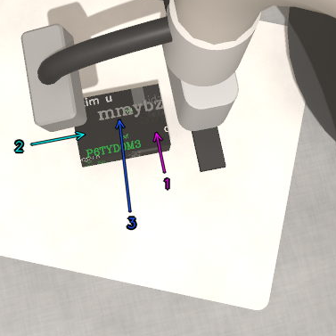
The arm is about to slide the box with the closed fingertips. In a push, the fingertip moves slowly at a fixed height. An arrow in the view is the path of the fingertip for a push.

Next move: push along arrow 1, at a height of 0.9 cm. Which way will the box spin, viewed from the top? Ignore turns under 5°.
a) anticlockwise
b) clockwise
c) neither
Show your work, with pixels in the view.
The push goes from (164, 172) to (156, 133).
In the view, it goes mostly up.
The center of mass is at (119, 126).
The push's line passes right of the center of mass.
Pushing up, right of the center of mass, turns it counterclockwise.
Answer: a
